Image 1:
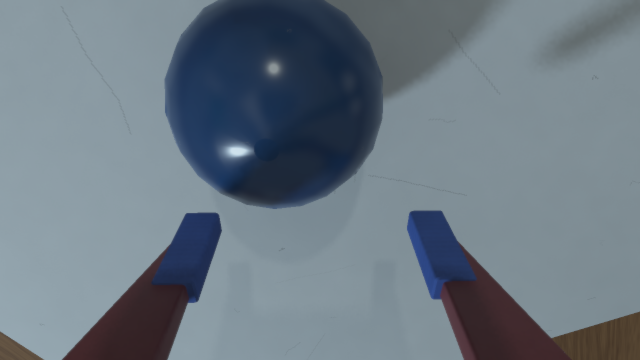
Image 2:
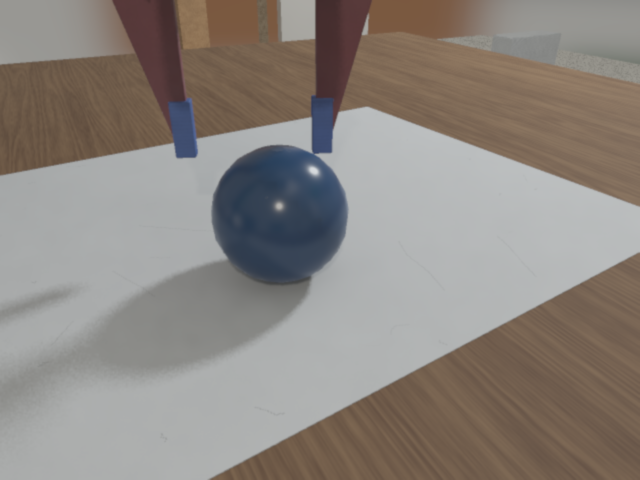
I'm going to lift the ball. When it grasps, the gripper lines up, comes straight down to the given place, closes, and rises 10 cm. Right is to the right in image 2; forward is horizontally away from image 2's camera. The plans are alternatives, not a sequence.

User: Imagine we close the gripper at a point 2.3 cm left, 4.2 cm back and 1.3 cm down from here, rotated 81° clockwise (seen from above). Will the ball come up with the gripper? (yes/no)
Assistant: no

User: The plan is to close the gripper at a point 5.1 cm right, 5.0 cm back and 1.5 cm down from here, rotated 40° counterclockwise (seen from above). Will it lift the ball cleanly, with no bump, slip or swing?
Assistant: No

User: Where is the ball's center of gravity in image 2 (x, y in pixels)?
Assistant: (280, 214)
